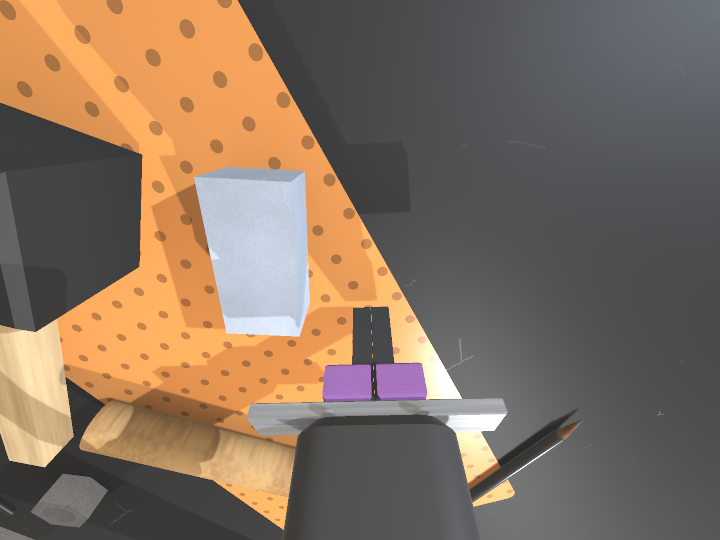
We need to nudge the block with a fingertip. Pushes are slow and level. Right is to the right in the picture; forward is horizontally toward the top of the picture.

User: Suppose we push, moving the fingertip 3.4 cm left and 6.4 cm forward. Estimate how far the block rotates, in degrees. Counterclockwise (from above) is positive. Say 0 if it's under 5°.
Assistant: 16

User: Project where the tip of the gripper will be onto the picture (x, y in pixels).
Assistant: (293, 194)

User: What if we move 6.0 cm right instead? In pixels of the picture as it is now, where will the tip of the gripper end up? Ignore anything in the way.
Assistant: (484, 317)

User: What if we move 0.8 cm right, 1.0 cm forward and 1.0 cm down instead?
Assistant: (384, 291)
